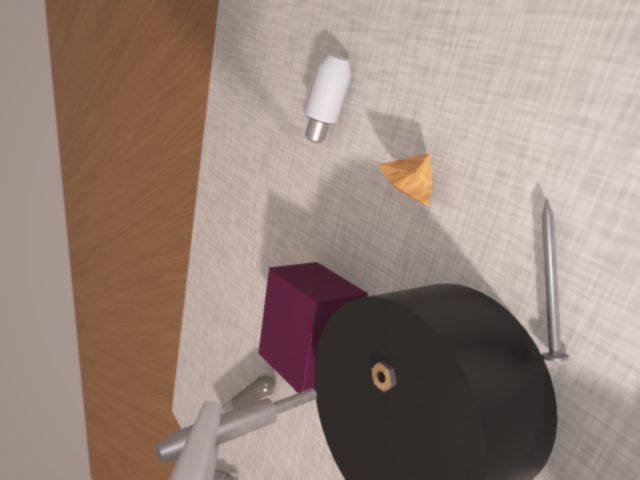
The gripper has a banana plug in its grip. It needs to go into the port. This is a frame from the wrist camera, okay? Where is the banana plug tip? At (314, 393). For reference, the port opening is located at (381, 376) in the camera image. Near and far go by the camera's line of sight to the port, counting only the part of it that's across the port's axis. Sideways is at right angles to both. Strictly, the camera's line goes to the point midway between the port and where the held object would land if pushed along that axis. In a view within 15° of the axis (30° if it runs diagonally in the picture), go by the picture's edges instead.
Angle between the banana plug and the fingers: 53°
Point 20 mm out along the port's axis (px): (341, 390)
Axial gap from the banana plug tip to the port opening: 30 mm
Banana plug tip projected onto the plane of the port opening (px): (377, 373)
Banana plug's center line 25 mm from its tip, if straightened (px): (251, 413)

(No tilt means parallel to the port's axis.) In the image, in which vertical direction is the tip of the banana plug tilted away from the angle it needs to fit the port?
Up

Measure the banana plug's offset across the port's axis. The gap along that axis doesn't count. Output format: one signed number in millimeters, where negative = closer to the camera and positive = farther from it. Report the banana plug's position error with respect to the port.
1

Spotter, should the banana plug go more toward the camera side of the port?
Yes

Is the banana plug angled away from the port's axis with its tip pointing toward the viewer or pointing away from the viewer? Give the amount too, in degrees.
3° toward

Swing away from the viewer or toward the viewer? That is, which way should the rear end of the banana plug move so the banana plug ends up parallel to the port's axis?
Toward
